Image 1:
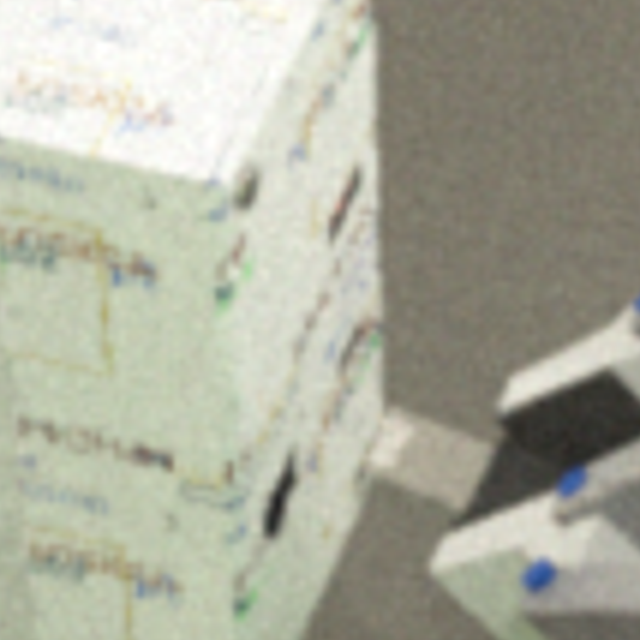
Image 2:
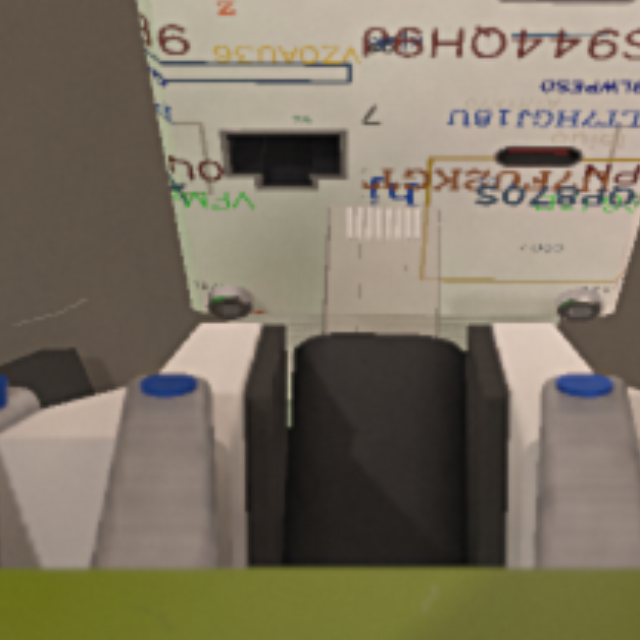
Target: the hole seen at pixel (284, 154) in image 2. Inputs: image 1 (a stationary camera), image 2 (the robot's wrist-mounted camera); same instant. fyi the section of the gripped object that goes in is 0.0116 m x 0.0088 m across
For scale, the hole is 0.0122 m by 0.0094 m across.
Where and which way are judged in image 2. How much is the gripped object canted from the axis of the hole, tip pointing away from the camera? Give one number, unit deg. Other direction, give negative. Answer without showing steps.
-11
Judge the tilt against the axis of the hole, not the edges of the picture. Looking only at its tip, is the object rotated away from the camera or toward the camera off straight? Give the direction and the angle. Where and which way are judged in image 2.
Toward the camera, 11°
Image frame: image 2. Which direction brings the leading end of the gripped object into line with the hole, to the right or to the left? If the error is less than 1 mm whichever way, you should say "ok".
left
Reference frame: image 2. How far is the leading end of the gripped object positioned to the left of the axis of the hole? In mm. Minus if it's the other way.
-11
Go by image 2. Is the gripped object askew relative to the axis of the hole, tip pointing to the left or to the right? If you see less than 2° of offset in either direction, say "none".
none
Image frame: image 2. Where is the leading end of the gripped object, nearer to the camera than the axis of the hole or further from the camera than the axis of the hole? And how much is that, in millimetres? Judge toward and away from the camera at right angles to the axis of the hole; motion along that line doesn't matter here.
nearer, 1 mm
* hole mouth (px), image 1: (278, 498)
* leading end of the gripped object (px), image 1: (369, 452)
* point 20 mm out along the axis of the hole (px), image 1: (427, 533)
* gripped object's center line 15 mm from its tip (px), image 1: (477, 494)
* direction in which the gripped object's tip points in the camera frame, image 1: [-0.93, -0.36, 0.02]
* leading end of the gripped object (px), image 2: (384, 217)
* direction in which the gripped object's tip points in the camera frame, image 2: [0.03, -0.91, 0.42]
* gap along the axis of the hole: 9 mm
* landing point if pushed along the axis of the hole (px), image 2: (384, 153)
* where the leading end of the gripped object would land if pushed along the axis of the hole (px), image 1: (306, 437)
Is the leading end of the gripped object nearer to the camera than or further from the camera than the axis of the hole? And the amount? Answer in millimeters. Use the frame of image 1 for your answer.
further, 7 mm
